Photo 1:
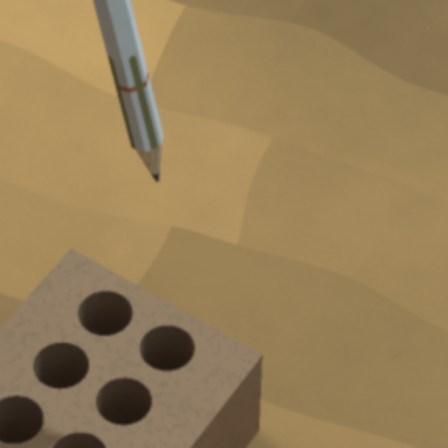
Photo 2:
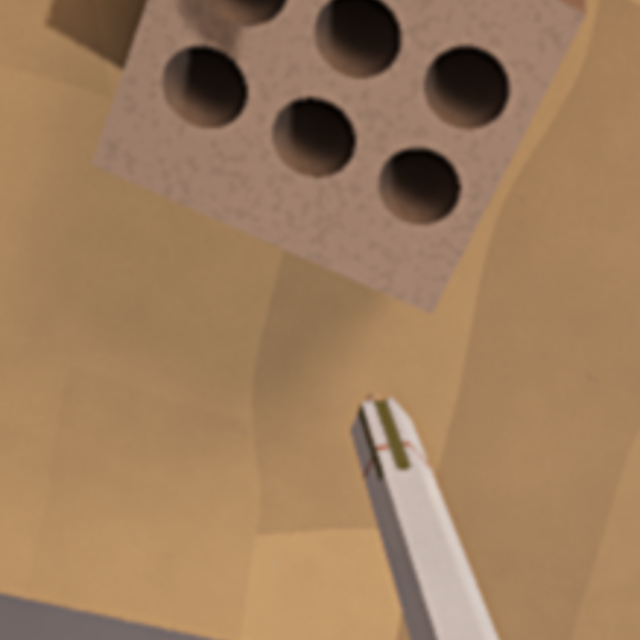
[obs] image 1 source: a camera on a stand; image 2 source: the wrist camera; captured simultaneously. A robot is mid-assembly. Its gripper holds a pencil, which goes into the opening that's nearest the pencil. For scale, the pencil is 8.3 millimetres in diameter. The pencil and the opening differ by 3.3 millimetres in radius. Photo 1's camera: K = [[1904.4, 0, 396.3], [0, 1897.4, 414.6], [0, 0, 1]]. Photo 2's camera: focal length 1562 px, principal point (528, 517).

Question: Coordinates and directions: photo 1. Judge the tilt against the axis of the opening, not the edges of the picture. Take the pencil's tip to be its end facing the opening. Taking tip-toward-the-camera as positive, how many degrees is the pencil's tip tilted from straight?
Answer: 15 degrees

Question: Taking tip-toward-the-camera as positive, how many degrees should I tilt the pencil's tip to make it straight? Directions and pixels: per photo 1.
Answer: -15 degrees

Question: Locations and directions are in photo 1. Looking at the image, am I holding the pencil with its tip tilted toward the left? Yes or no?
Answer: No

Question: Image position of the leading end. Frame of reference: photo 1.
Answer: (157, 181)

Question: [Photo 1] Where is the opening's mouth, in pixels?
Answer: (167, 348)

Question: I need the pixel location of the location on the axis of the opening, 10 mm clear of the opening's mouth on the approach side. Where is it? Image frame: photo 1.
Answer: (166, 327)

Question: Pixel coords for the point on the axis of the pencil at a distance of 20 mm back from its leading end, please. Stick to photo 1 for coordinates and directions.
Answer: (140, 113)

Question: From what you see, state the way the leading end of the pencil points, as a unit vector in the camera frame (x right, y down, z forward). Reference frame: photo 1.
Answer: [0.11, 0.70, 0.71]

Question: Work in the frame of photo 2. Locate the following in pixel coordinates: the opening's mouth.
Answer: (419, 186)

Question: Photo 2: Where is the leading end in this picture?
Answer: (371, 397)

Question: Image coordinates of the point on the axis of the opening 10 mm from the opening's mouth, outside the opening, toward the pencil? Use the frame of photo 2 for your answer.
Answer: (414, 210)

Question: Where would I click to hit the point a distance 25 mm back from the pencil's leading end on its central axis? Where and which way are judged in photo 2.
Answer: (392, 460)

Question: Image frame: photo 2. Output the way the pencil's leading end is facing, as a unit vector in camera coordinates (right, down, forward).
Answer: [-0.20, -0.39, 0.90]

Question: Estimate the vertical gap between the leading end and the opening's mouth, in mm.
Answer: 74.3

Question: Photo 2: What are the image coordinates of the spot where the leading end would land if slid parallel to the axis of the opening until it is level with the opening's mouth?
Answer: (416, 182)

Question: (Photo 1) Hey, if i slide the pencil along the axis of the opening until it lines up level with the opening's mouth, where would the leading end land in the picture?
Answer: (164, 349)
